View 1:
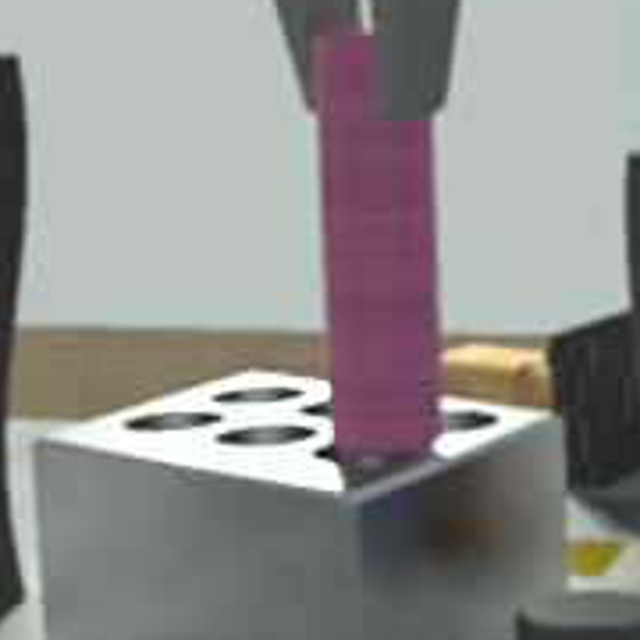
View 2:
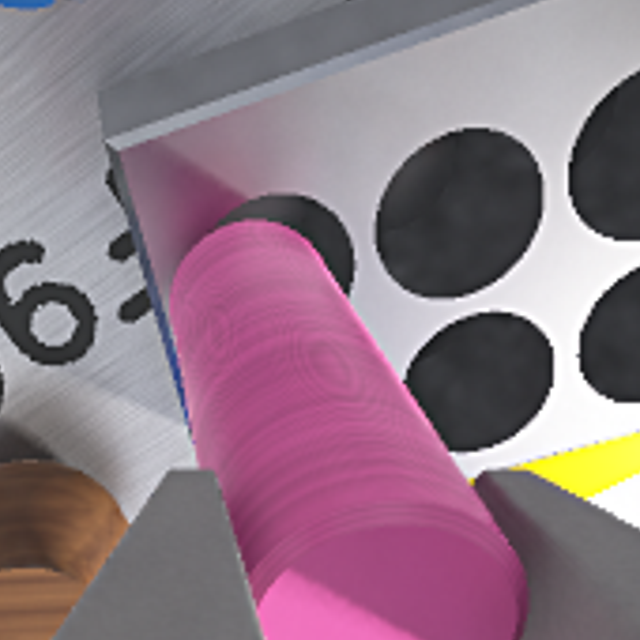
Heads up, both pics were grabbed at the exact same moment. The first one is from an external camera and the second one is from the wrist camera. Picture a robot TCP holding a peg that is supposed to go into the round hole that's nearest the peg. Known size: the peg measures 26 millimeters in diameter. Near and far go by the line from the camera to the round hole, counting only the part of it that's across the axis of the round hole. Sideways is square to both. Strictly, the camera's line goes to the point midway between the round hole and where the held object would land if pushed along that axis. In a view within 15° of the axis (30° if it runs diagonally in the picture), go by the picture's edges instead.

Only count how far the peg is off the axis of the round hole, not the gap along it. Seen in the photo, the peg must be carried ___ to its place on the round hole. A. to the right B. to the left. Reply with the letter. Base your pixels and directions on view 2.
A
